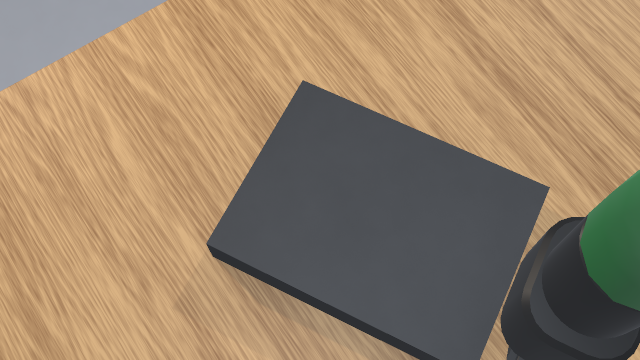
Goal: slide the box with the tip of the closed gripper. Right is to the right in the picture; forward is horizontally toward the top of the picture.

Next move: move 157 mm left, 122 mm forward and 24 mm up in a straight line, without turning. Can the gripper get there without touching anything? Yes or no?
No
